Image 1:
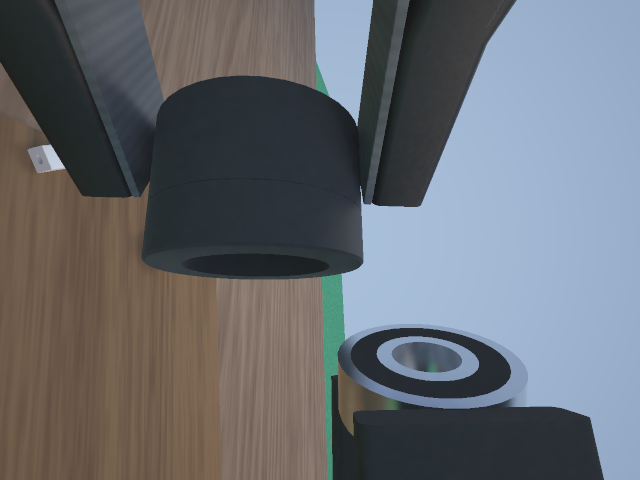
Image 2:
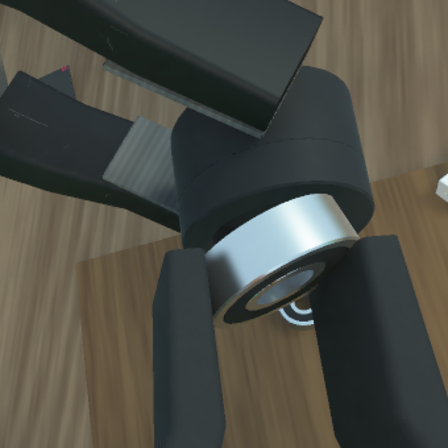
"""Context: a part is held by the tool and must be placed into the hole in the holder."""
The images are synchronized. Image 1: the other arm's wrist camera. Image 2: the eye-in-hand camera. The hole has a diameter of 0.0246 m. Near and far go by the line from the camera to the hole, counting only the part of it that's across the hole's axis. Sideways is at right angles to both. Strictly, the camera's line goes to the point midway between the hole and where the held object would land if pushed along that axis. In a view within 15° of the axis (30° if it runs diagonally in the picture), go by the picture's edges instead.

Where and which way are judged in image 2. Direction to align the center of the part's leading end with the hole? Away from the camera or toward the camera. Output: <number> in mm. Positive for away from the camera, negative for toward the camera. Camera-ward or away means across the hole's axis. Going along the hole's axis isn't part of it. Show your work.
Image 2: leading end at (260, 246), hole at (274, 233)
Image 1: leading end at (425, 355), hole at (257, 267)
Let g be the gap along the axis, d the offset away from image 2's camera, and s the offset to the right in image 2
s ≈ -2.7 mm
In image 2 it looks 1.4 mm out along the axis: 0.91 g + 0.42 d = 1.4
In image 1 it looks 22.6 mm across the axis (right is positive): -0.9 d + 0.44 s = 22.6
Solving: g = 13.7 mm, d = -26.4 mm
=> 26.4
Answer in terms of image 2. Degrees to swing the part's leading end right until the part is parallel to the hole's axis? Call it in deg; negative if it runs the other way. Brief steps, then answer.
Leading end at (260, 246)
10 mm back along its center line: (293, 301)
If it were straight, that would be at (269, 308)
The difference has a component of 24.7 px right
At about 7.23 px/mm, that's 24.7 / 7.23 = 3.4 mm
Its rear end leans asin(3.4 / 10) = 20° that way, so its leading end points left
=> 20
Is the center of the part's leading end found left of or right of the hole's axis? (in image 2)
Left
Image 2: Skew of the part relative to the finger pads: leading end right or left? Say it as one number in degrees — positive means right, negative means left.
-21
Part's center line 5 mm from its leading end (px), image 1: (425, 390)
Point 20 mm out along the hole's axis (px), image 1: (254, 393)
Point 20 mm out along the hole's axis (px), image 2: (290, 330)
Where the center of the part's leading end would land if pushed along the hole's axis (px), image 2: (247, 166)
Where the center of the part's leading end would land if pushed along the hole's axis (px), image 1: (417, 254)
